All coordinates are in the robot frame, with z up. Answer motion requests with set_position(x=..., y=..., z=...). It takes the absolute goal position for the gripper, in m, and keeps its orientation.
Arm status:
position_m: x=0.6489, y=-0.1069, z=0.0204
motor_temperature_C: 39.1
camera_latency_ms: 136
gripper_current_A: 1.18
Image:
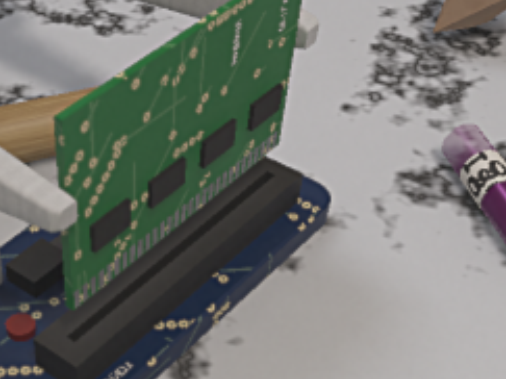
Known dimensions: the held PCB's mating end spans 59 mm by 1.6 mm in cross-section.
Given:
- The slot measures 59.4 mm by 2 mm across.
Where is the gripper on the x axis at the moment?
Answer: 0.6489 m
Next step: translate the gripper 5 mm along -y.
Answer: set_position(x=0.6489, y=-0.1119, z=0.0204)
